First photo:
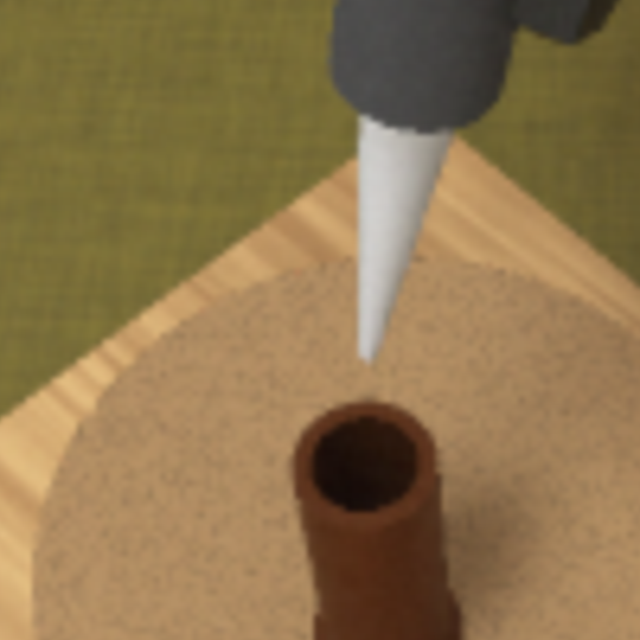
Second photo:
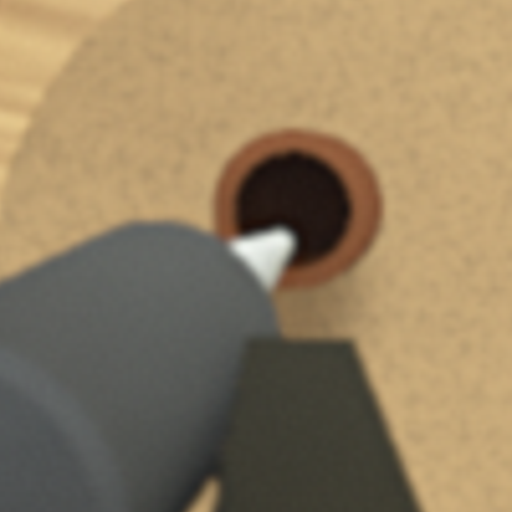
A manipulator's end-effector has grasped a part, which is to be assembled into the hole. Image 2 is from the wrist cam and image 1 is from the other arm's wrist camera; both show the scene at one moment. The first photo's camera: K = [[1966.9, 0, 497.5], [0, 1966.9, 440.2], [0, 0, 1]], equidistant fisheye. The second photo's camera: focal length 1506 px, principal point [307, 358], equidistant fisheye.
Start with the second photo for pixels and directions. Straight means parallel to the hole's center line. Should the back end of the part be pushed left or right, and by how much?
Right, 7°
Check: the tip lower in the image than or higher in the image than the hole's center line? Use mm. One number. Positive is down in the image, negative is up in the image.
3.6
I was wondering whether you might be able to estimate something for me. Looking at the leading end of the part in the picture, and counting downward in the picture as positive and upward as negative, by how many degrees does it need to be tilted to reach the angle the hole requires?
+6°
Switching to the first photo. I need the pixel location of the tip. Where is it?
[368, 353]
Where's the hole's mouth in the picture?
[364, 464]
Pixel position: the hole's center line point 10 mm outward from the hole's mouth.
[359, 426]
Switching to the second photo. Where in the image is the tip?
[280, 243]
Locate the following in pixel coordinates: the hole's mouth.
[292, 209]
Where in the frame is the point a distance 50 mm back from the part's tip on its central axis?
[167, 336]
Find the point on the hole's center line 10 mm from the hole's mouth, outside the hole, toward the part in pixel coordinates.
[288, 210]
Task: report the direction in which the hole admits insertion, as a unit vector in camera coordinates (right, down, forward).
[0.04, -0.11, 0.99]
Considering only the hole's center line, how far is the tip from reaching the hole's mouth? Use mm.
22.8 mm
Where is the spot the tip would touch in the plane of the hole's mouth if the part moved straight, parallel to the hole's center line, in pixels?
[290, 238]
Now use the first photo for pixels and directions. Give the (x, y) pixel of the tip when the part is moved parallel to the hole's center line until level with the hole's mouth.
[379, 444]
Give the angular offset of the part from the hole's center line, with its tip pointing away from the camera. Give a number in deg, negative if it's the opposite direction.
-1
